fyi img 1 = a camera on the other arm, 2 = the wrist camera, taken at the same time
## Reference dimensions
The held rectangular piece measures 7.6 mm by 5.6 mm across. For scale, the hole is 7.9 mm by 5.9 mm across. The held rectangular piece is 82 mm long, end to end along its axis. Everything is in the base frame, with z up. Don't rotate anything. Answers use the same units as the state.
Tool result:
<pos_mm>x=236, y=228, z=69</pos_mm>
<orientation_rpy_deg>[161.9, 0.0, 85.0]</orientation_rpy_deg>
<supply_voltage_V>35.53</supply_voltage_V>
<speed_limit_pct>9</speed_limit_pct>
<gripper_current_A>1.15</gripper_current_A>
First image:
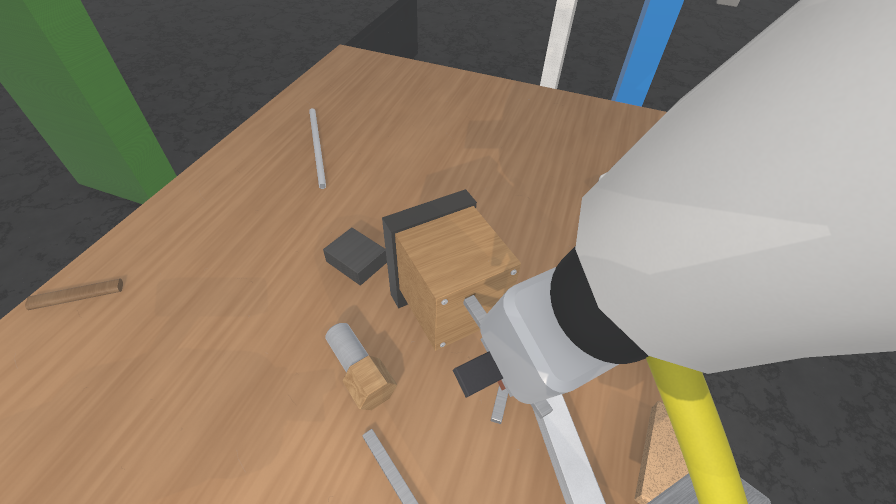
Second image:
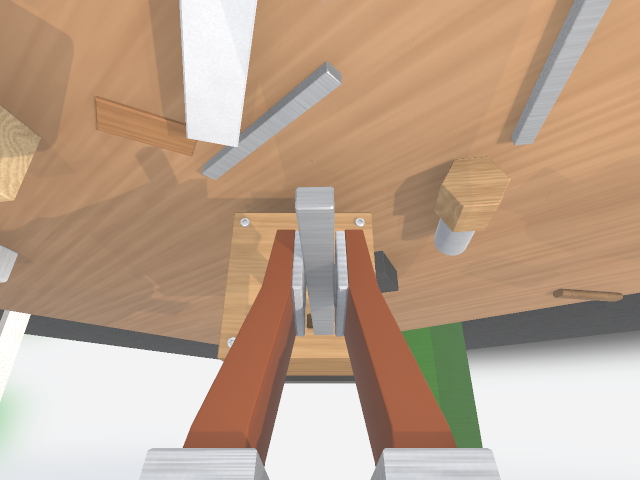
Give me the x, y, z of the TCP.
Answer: x=236, y=228, z=69
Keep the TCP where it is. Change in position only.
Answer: x=0, y=0, z=0
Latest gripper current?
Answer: 1.15 A
